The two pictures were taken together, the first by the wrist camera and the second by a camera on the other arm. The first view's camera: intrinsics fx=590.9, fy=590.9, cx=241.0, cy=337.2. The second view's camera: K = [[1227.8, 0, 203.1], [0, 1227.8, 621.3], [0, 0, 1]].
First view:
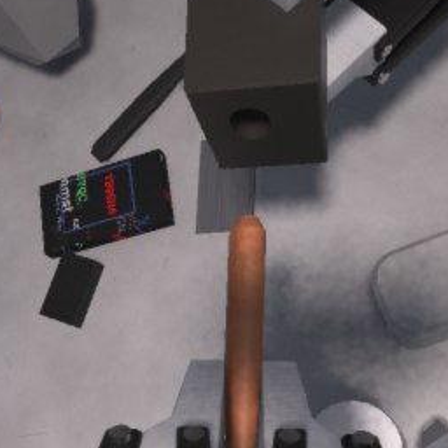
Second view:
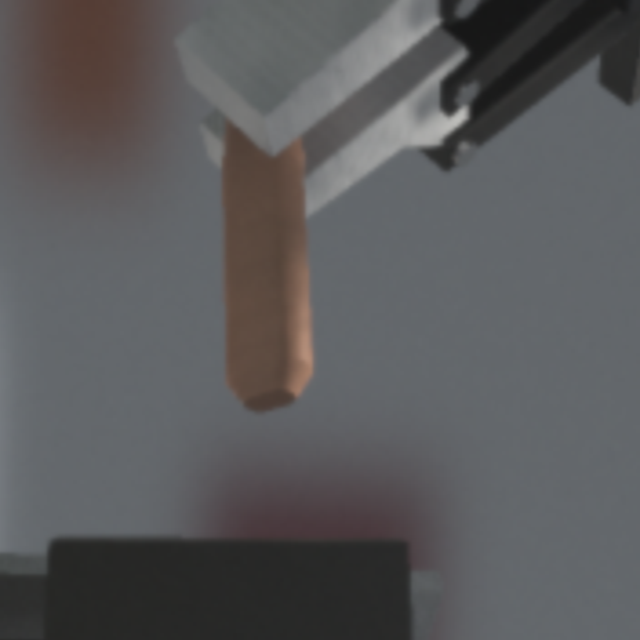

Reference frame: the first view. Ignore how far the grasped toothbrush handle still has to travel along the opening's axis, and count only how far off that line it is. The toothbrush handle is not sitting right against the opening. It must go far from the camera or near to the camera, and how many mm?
Far from the camera, by 1.6 mm.
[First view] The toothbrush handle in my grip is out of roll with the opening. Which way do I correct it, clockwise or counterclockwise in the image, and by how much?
Counterclockwise, by 30°.
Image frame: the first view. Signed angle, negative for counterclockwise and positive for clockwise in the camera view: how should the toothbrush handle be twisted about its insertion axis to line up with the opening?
-30°
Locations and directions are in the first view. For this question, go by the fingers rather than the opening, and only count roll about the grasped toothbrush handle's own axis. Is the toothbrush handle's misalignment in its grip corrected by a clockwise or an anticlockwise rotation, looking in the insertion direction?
Anticlockwise
